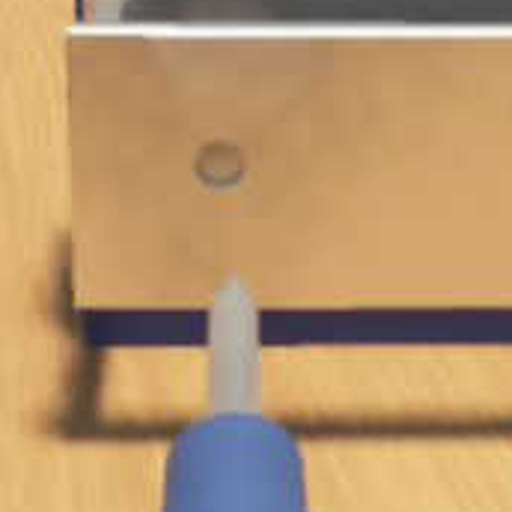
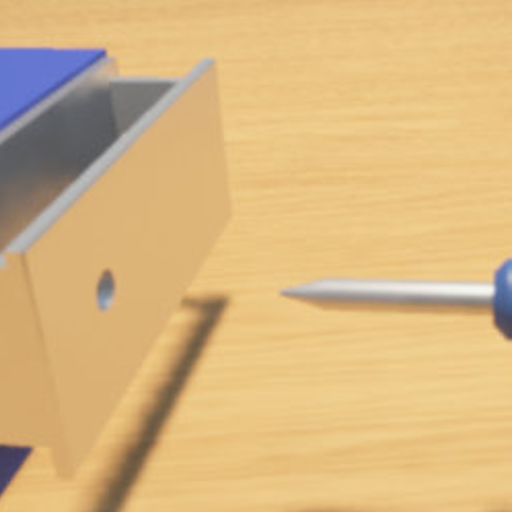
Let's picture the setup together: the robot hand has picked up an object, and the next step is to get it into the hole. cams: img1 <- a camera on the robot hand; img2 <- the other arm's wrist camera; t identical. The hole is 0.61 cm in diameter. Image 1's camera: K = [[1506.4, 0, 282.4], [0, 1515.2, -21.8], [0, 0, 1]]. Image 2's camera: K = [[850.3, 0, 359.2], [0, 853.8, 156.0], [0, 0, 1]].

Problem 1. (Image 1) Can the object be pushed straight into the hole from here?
No. Move the object 1 mm left. Then push it straight in.
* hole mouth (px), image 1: (219, 164)
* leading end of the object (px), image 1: (232, 276)
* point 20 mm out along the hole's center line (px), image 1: (218, 250)
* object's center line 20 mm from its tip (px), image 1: (233, 387)
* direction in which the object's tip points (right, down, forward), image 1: [-0.04, -0.30, 0.95]
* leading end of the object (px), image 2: (279, 292)
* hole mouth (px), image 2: (105, 290)
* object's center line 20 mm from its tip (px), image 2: (418, 296)
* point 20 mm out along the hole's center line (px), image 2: (237, 298)
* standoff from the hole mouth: 26 mm
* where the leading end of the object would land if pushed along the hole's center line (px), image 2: (109, 283)
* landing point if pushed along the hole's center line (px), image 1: (231, 162)
